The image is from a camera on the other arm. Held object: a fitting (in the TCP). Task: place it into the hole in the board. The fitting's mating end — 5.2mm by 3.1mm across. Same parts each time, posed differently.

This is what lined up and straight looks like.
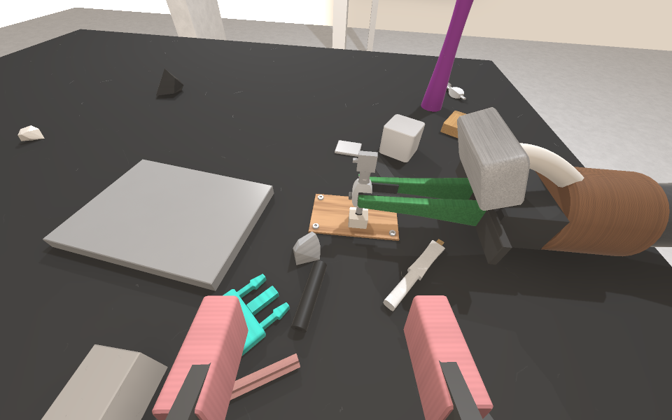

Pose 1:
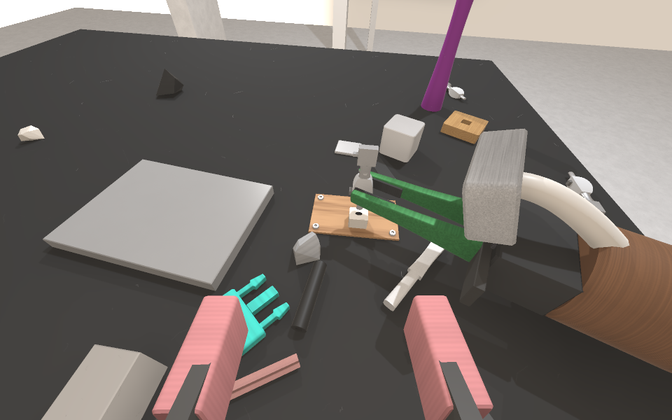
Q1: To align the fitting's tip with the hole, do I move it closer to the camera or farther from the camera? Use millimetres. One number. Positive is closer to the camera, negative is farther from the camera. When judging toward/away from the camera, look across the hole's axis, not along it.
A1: 0.2

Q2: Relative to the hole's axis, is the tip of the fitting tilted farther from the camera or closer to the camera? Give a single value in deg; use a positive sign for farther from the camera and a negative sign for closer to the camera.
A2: 0
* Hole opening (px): [358, 213]
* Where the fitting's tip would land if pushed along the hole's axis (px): [358, 213]

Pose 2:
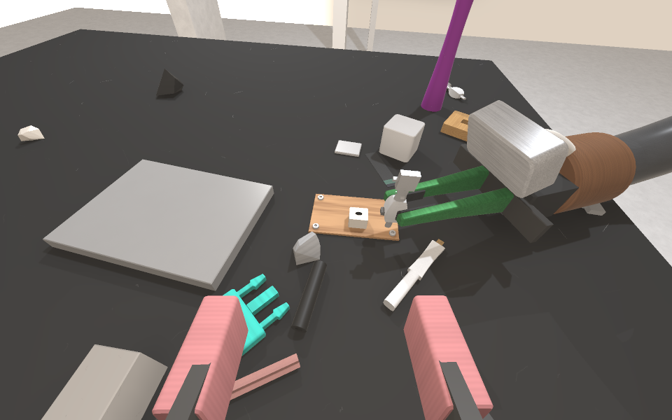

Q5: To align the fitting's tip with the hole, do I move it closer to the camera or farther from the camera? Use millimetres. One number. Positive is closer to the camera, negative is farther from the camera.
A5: -6.9

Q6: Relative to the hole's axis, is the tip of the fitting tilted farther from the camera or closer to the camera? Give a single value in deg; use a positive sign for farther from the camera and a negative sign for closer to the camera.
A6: 4
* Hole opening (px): [358, 213]
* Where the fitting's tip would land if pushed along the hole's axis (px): [387, 226]

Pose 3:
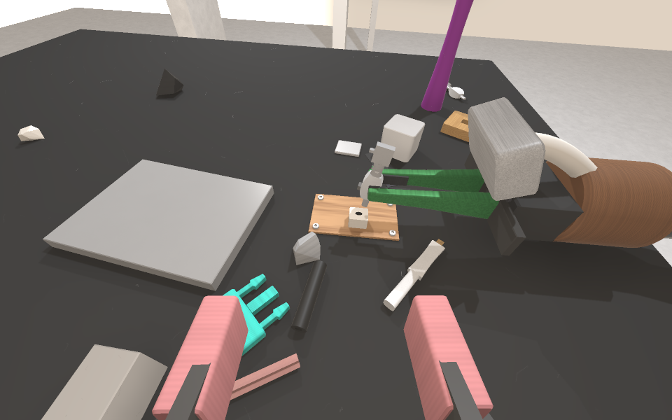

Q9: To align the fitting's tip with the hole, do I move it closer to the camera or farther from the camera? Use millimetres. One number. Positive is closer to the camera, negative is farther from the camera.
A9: 4.8
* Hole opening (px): [358, 213]
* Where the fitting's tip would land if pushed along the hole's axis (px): [363, 210]

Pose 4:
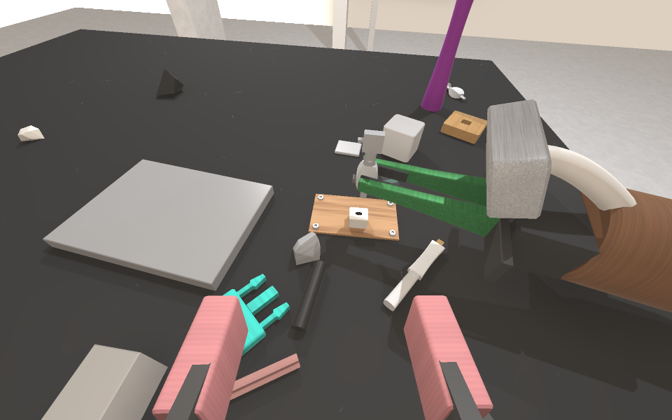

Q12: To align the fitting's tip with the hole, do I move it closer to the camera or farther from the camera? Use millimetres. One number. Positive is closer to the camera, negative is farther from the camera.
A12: 2.0

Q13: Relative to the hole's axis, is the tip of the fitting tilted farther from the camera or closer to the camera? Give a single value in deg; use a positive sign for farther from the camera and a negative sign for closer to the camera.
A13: 3
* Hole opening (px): [358, 213]
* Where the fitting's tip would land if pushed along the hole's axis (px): [360, 212]

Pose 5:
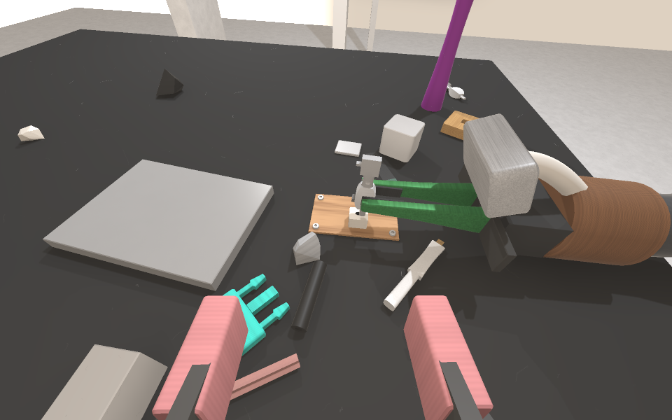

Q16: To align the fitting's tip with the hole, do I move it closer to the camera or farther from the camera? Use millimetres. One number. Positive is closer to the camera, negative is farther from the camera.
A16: -2.6

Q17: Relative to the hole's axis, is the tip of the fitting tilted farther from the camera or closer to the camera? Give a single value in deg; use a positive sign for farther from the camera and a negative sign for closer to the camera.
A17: 2
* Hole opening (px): [358, 213]
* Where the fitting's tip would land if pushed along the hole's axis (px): [361, 216]

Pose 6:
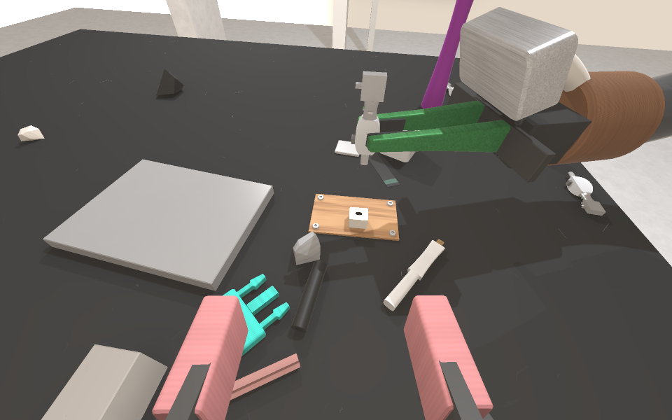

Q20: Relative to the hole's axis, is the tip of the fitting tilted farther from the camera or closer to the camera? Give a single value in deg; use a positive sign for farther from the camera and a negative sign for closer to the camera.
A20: 1
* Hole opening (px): [358, 213]
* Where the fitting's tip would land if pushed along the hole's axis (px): [356, 213]

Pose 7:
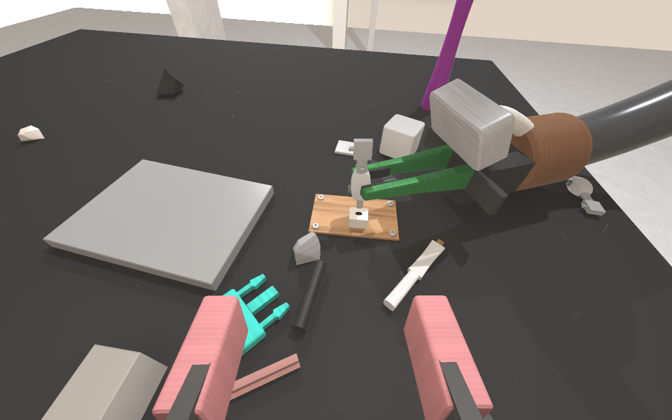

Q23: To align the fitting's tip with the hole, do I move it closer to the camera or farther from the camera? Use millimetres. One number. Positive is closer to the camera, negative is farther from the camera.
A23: 1.1

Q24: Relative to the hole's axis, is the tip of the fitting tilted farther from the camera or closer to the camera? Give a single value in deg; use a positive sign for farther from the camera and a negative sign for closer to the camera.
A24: -7
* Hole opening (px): [358, 213]
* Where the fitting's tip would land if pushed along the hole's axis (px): [358, 212]
